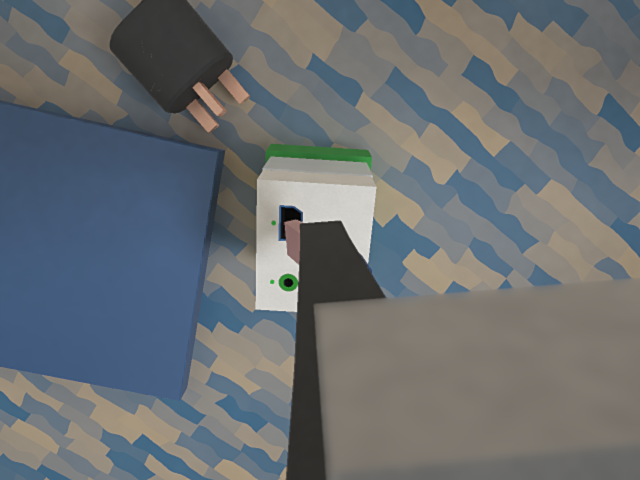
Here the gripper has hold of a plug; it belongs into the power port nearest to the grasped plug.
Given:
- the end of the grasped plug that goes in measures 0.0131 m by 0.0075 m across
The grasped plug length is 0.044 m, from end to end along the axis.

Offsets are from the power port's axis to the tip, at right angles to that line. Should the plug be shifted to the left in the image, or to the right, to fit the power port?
It should be shifted to the left.
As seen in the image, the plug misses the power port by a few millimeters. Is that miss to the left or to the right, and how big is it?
To the right, 3 mm
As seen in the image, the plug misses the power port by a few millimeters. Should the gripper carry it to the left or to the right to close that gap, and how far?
To the left, 3 mm
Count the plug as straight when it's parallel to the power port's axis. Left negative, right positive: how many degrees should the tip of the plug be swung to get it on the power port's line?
28°
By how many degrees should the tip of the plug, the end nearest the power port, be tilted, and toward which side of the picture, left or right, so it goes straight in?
28° to the right
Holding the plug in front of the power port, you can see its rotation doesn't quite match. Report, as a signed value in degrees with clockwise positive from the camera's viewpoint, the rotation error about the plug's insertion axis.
-7 degrees
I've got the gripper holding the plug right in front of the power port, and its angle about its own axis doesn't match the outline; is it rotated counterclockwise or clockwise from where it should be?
It's rotated 7° counterclockwise from where it should be.
